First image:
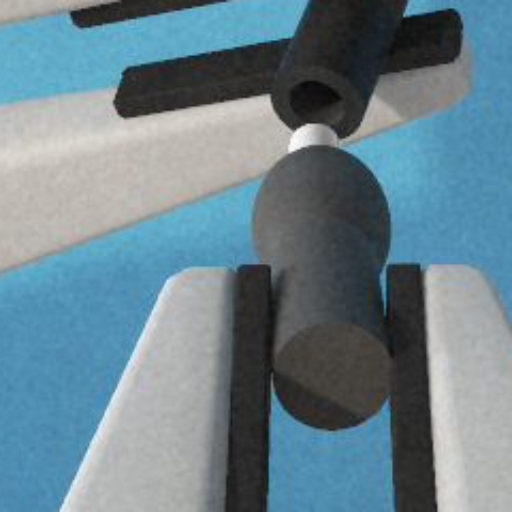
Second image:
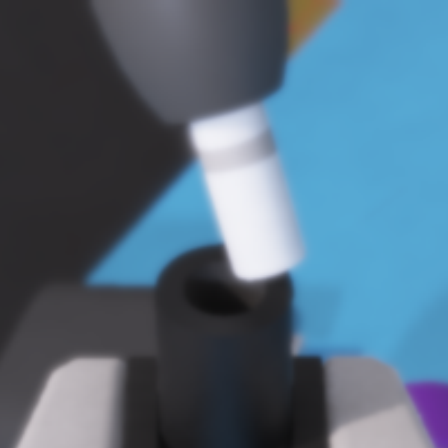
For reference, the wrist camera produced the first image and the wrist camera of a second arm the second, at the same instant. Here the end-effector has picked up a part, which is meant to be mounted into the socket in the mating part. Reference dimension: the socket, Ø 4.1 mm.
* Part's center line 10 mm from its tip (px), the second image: (212, 63)
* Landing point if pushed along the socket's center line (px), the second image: (270, 293)
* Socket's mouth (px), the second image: (224, 288)
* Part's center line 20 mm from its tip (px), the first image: (323, 257)

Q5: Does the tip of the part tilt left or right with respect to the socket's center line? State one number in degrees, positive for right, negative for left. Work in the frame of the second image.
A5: 16

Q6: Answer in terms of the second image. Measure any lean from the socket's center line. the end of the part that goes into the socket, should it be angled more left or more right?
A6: left
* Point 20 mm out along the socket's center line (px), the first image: (234, 304)
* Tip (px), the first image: (314, 146)
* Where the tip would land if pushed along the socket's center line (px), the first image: (321, 129)
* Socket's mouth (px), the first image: (316, 103)

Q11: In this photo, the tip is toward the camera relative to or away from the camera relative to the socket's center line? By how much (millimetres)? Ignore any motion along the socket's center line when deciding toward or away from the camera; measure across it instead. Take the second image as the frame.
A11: 0 mm

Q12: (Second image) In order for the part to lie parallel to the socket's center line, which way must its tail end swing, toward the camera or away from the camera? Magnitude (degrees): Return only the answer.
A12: 23 degrees toward

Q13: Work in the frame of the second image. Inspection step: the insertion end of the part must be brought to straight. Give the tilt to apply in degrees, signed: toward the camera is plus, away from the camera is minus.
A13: -23°
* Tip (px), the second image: (271, 264)
